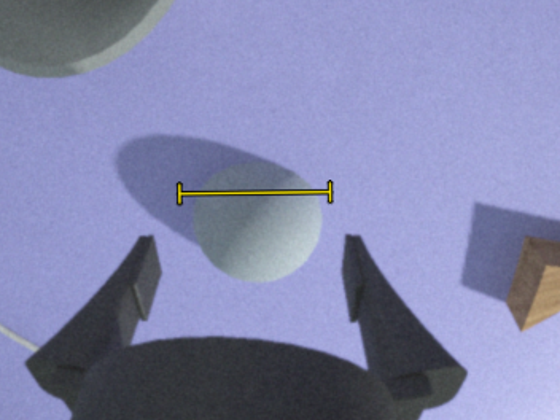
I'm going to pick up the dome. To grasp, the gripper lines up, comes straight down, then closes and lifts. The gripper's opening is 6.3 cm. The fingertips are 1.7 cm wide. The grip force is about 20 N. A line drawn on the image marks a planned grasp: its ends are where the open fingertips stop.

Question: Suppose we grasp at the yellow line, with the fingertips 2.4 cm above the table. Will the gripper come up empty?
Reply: Yes.
